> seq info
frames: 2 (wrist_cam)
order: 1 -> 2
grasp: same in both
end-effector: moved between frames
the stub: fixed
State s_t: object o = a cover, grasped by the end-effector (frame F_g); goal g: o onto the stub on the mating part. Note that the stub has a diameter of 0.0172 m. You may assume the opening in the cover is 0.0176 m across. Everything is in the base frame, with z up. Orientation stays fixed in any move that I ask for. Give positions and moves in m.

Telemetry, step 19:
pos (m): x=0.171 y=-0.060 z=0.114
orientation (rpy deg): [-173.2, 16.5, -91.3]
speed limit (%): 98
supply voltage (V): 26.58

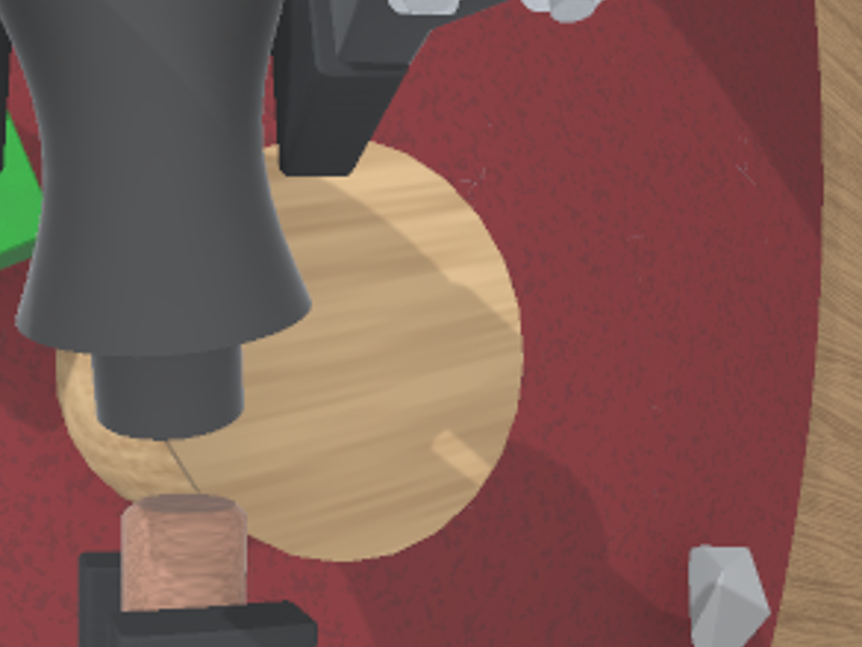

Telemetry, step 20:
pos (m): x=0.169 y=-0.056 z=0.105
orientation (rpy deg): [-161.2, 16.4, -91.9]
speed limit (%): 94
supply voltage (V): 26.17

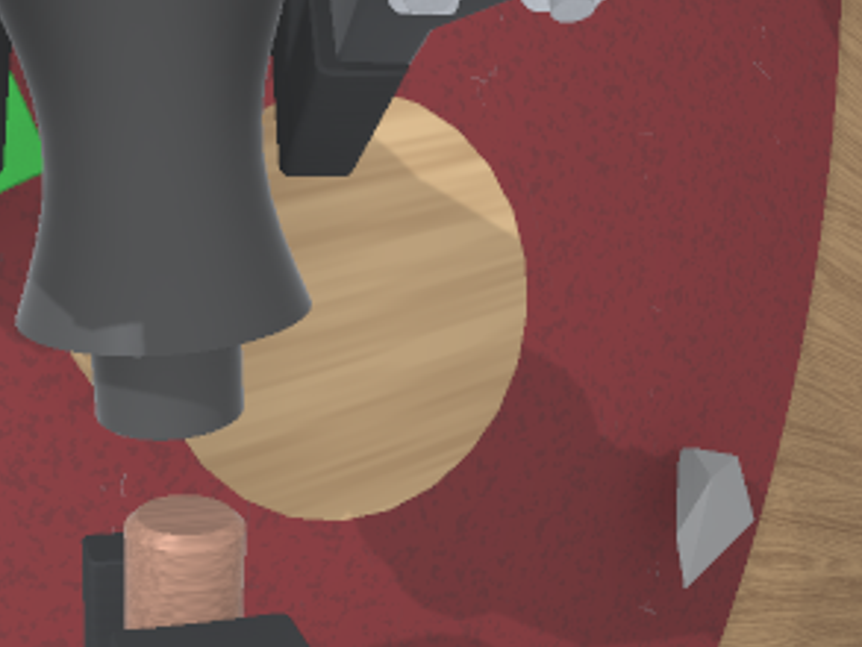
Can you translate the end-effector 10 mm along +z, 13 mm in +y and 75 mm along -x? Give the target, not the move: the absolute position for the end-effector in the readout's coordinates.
x=0.094 y=-0.043 z=0.115

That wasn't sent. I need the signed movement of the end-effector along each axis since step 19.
x=-0.002 y=0.004 z=-0.009
